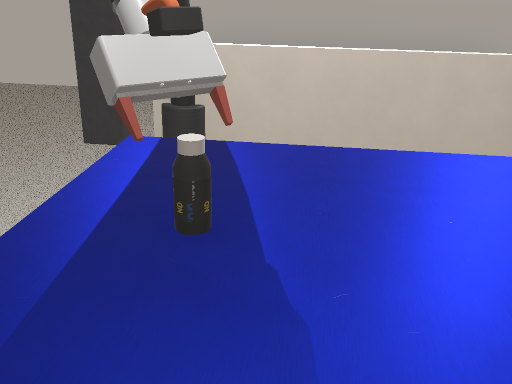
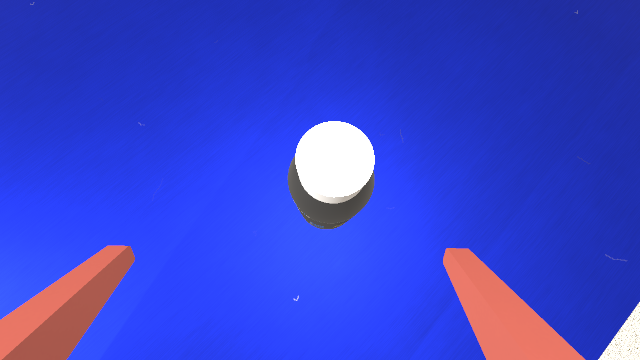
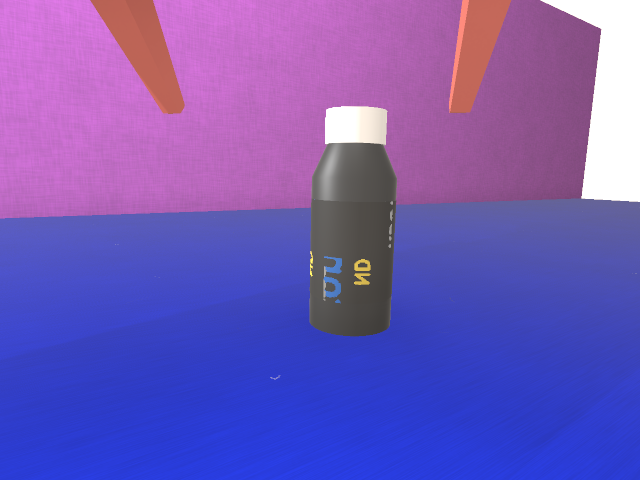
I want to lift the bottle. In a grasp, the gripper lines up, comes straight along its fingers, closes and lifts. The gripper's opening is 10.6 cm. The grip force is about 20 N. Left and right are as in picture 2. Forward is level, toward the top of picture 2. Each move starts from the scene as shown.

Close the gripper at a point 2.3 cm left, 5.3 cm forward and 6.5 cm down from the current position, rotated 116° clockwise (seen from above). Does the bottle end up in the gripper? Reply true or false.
false

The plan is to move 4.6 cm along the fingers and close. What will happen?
It's held firmly, and lifts cleanly.

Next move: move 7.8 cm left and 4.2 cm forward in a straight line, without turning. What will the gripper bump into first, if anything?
The bottle

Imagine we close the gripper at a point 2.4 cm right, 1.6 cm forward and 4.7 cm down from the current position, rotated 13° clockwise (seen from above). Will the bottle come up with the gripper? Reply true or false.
false

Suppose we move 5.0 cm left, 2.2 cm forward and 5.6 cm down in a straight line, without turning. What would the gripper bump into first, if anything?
The bottle

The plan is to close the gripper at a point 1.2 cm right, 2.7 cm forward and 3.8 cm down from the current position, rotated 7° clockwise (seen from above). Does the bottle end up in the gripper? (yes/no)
yes

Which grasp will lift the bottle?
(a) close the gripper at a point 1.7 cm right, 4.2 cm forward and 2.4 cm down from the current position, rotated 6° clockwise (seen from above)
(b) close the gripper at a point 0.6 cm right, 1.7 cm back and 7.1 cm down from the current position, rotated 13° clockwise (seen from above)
(a)

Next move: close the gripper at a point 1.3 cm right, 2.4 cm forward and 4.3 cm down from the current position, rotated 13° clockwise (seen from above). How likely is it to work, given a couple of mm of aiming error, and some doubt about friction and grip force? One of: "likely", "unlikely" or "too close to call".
likely

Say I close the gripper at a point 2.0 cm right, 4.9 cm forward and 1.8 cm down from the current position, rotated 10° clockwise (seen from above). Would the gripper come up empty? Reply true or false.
false

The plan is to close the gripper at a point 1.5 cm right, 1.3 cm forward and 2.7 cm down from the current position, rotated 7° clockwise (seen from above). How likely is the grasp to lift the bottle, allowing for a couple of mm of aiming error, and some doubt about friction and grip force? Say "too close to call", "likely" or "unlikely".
unlikely
